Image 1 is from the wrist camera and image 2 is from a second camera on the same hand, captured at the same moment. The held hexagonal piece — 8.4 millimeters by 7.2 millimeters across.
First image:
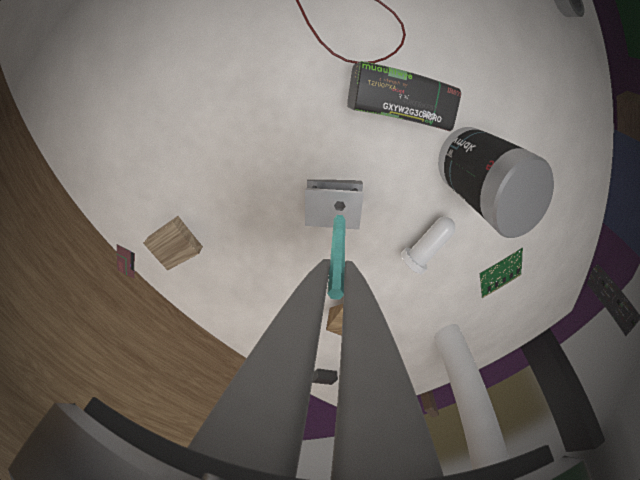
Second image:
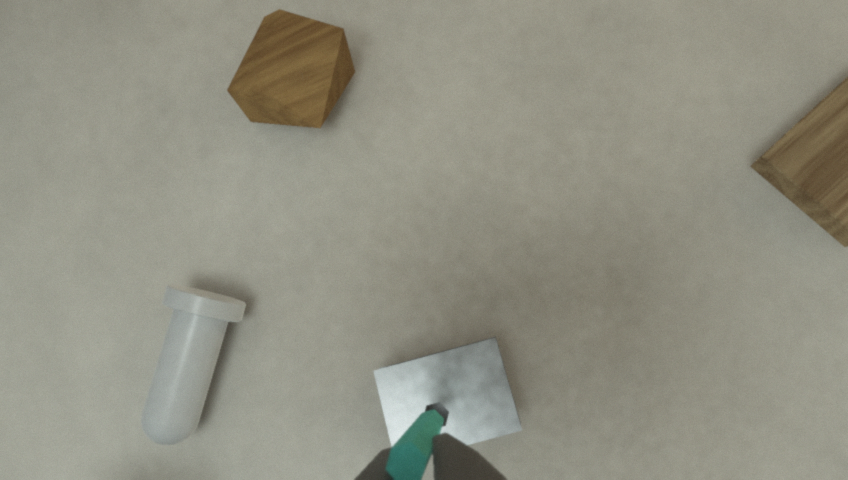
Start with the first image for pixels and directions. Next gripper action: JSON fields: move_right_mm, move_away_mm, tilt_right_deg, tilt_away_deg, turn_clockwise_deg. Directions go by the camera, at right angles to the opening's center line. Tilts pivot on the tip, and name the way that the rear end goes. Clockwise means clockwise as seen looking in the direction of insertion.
{"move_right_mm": -0.2, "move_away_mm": -0.1, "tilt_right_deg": 0, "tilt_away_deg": 0, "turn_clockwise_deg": 0}
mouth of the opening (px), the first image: (339, 206)
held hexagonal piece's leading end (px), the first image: (339, 219)
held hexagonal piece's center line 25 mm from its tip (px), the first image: (338, 238)
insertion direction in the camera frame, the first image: [0.09, -0.56, 0.82]
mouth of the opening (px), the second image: (435, 415)
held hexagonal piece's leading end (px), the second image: (431, 422)
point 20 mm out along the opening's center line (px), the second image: (432, 422)
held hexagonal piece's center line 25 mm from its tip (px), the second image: (425, 432)
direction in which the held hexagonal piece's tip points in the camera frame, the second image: [0.08, 0.20, 0.98]
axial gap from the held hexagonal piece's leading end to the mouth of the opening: 21 mm
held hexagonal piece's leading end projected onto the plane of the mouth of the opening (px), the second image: (435, 415)
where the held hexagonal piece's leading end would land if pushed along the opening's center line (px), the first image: (340, 206)
